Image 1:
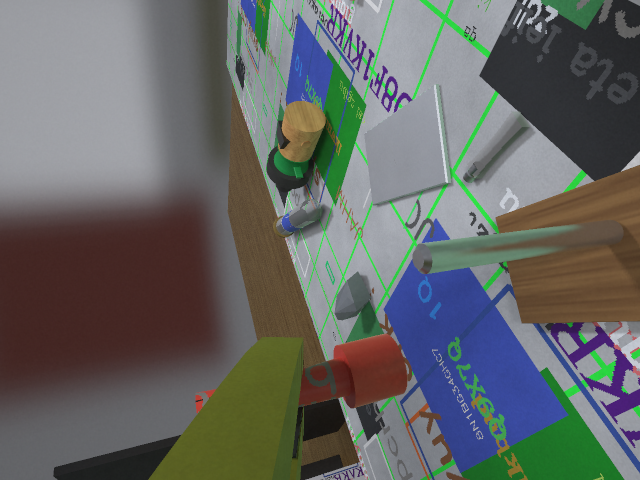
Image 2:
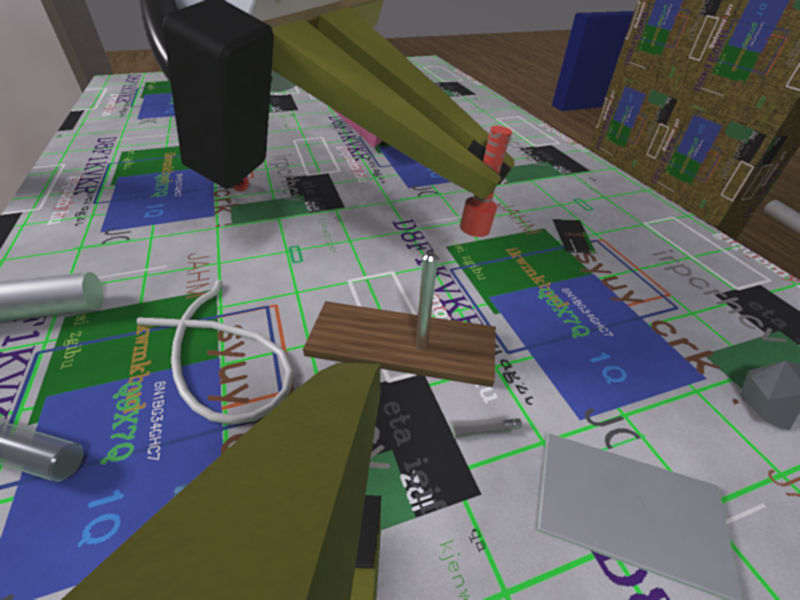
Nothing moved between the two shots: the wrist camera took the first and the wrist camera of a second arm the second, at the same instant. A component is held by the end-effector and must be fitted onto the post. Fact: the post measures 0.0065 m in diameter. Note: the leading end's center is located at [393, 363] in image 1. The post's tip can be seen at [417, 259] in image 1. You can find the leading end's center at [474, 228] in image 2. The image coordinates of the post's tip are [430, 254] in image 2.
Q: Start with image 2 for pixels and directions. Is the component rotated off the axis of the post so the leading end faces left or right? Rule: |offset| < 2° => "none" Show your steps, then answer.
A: Leading end at [474, 228]
30 mm back along its center line: [491, 165]
If it were straight, that would be at [485, 165]
The difference has a component of 6.3 px right
At about 2.51 px/mm, that's 6.3 / 2.51 = 2.5 mm
Its back end leans asin(2.5 / 30) = 5° that way, so its leading end points left
Answer: left
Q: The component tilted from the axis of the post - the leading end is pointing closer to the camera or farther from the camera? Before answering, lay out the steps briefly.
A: Leading end at [474, 228]
30 mm back along its center line: [491, 165]
If it were straight, that would be at [485, 165]
The difference has a component of 1.1 px farther from the camera
At about 1.06 px/mm, that's 1.1 / 1.06 = 1.0 mm
Its back end leans asin(1.0 / 30) = 2° that way, so its leading end points closer to the camera
Answer: closer
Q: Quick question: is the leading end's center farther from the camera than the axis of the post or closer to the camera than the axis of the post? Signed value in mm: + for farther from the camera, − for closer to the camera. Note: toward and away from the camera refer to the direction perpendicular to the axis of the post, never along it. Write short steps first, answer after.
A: Image 2: leading end at [474, 228], post at [430, 254]
Image 1: leading end at [393, 363], post at [417, 259]
Let g be the gap along the axis, d the offset away from image 2's camera, and s the offset to the right in image 2
s ≈ 17.5 mm
In image 2 it looks 13.0 mm out along the axis: 0.81 g + 0.59 d - 0.04 s = 13.0
In image 1 it looks 23.3 mm across the axis (down is positive): 1.0 d + 0.1 s = 23.3
Solving: g = 1.2 mm, d = 21.6 mm
Answer: +21.6
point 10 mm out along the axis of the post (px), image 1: [374, 265]
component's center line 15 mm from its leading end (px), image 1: [333, 378]
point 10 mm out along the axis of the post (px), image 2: [432, 234]
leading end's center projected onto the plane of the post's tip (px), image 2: [474, 231]
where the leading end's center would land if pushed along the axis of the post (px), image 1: [397, 362]
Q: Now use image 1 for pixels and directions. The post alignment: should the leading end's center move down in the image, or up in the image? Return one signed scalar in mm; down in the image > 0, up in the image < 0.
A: -20.8
